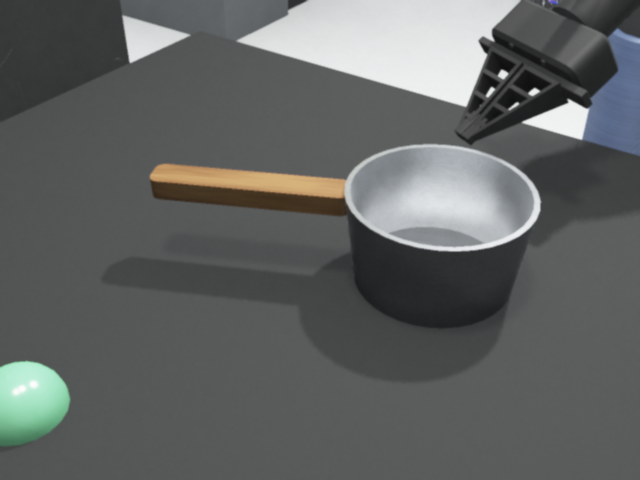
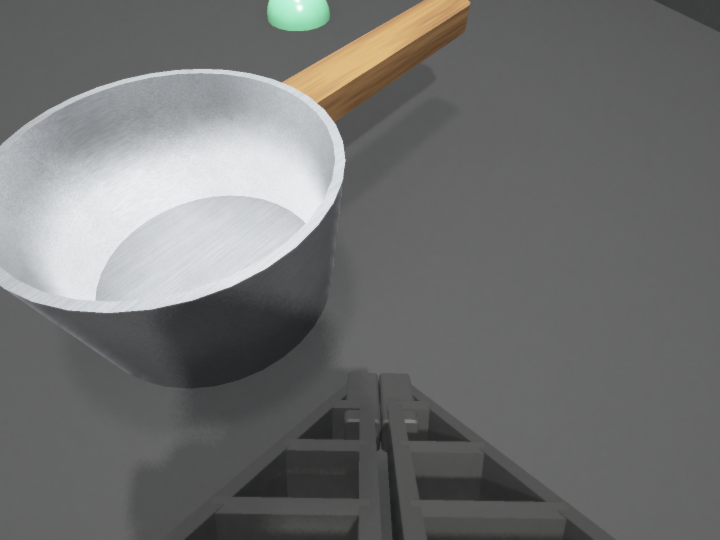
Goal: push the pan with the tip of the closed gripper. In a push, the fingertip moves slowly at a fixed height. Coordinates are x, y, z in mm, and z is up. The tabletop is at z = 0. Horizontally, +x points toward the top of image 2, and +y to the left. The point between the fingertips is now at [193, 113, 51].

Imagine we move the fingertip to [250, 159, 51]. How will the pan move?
It slides along with almost no turn.
